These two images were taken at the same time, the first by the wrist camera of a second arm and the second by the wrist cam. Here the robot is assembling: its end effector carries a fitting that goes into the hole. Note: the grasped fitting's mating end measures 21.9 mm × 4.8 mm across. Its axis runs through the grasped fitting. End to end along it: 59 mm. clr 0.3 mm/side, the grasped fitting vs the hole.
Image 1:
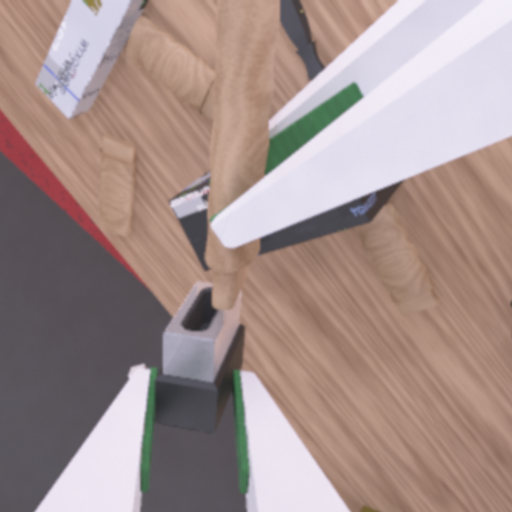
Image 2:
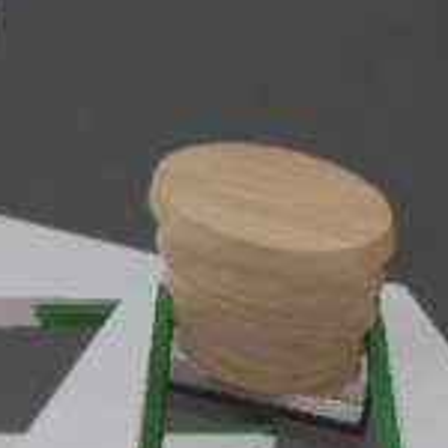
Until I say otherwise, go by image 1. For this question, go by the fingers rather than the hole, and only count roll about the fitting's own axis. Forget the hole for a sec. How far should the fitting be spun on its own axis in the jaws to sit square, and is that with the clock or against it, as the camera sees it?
13 degrees against the clock
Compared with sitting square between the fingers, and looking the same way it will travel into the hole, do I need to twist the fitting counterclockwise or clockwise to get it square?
counterclockwise
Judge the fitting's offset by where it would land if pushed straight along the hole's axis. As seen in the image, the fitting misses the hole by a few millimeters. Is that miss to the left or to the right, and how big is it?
To the right, 6 mm
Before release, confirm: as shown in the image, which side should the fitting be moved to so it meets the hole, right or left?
Left
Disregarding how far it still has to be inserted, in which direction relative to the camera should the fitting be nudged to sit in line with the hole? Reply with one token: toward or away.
away
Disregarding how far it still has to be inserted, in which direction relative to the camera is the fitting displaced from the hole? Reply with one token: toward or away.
toward
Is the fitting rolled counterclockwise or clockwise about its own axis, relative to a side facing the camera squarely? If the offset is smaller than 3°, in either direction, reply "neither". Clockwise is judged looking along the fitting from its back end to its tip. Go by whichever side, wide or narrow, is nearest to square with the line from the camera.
clockwise
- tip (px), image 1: (230, 290)
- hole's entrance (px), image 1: (205, 307)
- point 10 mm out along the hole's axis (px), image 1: (207, 267)
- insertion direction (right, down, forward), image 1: [-0.05, 0.85, 0.52]
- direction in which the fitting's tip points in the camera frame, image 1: [-0.05, 0.85, 0.52]
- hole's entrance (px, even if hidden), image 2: (274, 345)
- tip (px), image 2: (266, 371)
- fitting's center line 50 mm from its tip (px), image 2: (271, 232)
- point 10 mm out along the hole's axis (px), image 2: (275, 322)
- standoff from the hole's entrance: 5 mm
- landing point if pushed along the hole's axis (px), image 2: (266, 382)
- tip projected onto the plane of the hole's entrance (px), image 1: (229, 311)
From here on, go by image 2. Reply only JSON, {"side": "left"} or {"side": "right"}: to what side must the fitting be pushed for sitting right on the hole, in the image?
{"side": "right"}
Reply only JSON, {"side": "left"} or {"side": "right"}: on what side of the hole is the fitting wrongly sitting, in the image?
{"side": "left"}
